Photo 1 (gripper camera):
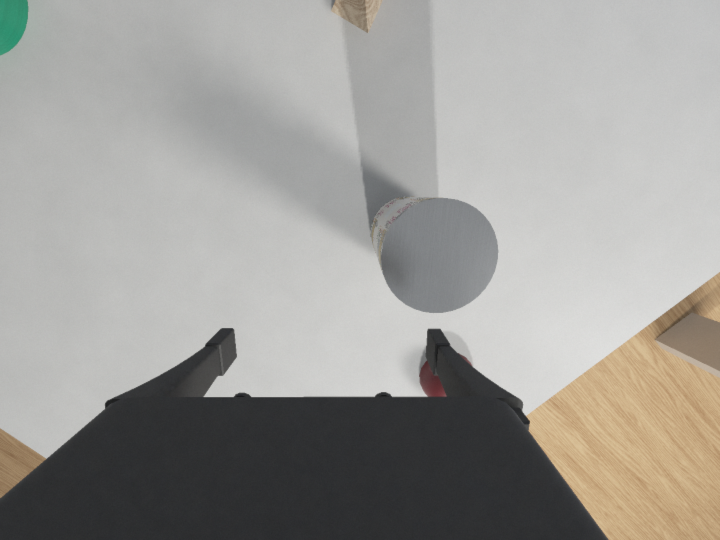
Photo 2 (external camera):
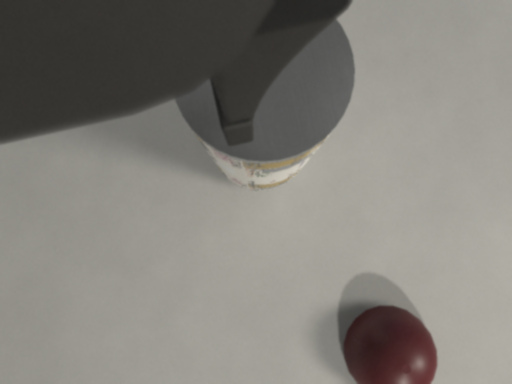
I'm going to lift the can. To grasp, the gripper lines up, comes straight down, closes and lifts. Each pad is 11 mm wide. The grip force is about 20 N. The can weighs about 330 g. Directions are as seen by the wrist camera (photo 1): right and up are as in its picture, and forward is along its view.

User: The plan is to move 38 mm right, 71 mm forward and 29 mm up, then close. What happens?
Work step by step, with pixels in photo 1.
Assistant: Open fingertips: (337, 273) and (460, 273)
Their height above the table: 93 mm
Way in: a finger hits the can at (479, 275).
Answer: A finger hits the can on the way in.
